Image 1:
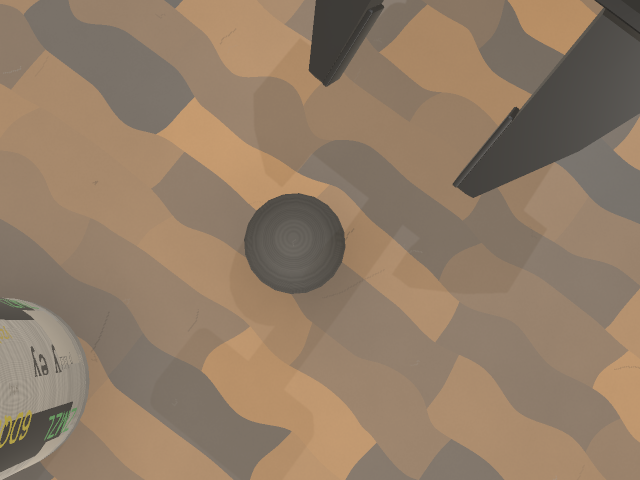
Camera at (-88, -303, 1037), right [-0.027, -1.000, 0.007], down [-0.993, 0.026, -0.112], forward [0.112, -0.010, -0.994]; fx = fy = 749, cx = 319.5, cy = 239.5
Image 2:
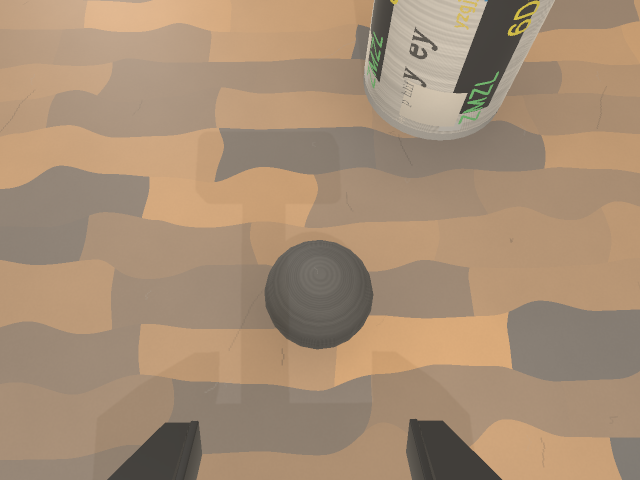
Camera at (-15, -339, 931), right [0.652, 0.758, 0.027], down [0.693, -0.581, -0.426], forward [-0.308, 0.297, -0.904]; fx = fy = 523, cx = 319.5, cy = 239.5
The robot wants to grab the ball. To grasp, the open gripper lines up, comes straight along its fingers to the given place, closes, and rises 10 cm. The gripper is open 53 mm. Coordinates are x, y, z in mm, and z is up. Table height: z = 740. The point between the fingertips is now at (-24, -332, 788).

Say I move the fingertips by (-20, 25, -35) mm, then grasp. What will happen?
A finger catches its edge, and pushes it aside.

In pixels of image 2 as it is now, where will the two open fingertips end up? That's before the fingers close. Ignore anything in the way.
(245, 346) and (400, 346)

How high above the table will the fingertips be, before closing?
14 mm

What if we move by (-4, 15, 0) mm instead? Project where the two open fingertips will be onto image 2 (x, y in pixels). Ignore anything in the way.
(238, 385) and (436, 384)

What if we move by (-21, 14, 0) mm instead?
(199, 339) and (391, 338)
